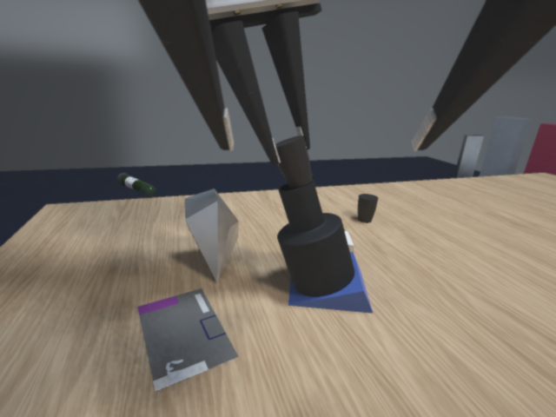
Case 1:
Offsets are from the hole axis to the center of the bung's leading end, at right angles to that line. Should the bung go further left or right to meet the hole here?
left
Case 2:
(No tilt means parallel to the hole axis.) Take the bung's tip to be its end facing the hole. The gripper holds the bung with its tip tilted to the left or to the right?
The tip is tilted to the right.
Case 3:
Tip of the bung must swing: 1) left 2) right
1
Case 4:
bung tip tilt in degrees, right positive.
2
